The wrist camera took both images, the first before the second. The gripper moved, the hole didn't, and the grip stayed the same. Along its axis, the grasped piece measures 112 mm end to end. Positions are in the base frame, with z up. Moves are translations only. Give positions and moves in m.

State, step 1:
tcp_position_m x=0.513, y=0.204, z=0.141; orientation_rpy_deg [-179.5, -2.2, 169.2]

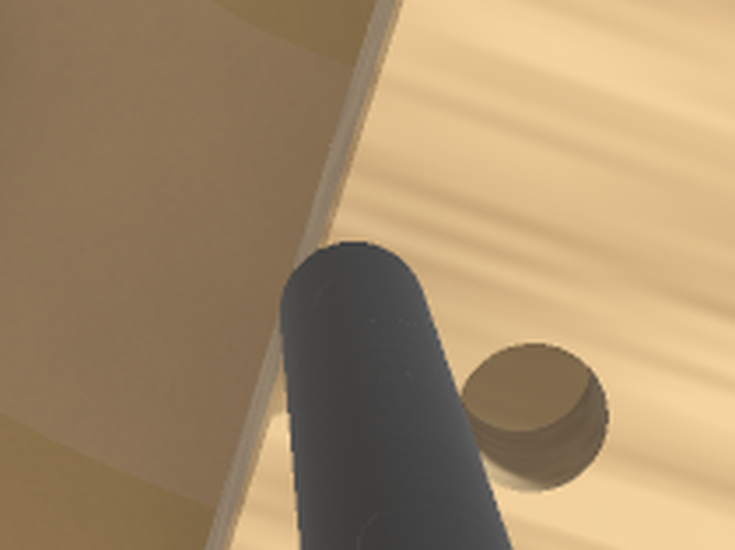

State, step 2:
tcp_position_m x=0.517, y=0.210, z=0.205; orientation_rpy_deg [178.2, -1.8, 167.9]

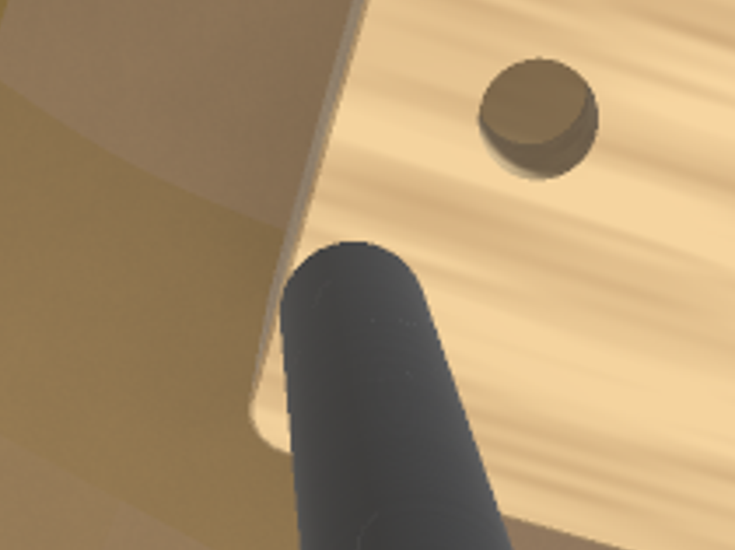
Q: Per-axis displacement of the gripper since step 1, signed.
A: x=0.004, y=0.006, z=0.064
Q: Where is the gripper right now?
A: x=0.517, y=0.210, z=0.205
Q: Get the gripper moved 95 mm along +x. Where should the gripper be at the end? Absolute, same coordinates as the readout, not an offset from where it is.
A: x=0.612, y=0.210, z=0.205
